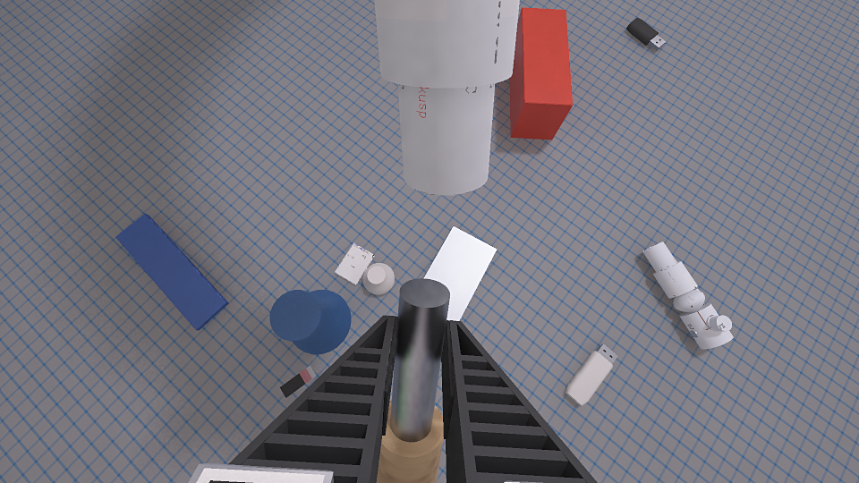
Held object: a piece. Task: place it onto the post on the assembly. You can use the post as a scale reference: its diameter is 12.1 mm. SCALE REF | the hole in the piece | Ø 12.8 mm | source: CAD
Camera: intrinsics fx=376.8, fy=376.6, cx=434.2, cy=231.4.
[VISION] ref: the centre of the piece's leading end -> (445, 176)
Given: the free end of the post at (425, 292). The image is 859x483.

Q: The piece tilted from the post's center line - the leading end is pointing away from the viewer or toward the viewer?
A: away
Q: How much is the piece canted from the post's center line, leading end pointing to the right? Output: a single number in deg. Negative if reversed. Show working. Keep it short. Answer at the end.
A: Leading end at (445, 176)
20 mm back along its center line: (446, 75)
If it were straight, that would be at (457, 73)
The difference has a component of 11.1 px to the left
At about 5.45 px/mm, that's 11.1 / 5.45 = 2.0 mm
Its rear end leans asin(2.0 / 20) = 6° that way, so its leading end points to the right
=> +6
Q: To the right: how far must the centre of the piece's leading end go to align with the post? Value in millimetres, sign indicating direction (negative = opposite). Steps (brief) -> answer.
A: Leading end at (445, 176), post at (425, 292)
Gap along the axis ≈ 28.5 mm
Pushed straight on, it lands at (432, 289)
Its miss has a component of 7.0 px to the right
Scale that way ≈ 4.17 px/mm
Offset = 7.0 / 4.17 = 1.7 mm
=> -1.7
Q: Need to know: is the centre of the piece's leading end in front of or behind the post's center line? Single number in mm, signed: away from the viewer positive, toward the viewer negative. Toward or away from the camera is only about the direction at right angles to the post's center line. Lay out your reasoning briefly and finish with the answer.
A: Leading end at (445, 176), post at (425, 292)
Gap along the axis ≈ 28.5 mm
Pushed straight on, it lands at (432, 289)
Its miss has a component of 3.5 px away from the viewer
Scale that way ≈ 2.36 px/mm
Offset = 3.5 / 2.36 = 1.5 mm
=> +1.5
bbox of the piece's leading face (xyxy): [403, 159, 487, 196]
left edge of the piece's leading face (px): (404, 175)
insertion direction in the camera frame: [-0.10, 0.90, 0.42]
